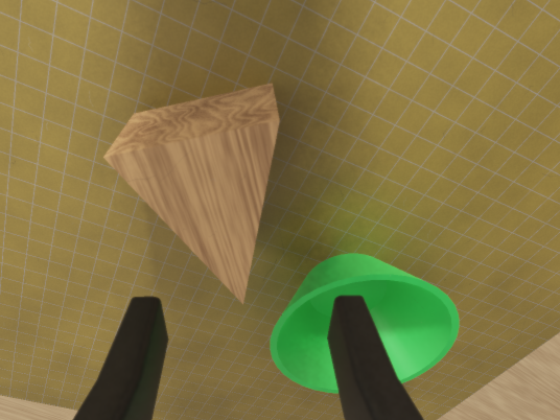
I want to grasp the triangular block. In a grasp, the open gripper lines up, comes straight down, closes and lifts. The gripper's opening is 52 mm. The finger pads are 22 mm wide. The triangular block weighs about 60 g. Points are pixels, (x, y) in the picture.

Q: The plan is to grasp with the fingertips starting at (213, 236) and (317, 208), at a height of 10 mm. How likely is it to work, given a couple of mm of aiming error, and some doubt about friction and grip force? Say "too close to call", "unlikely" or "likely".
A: likely
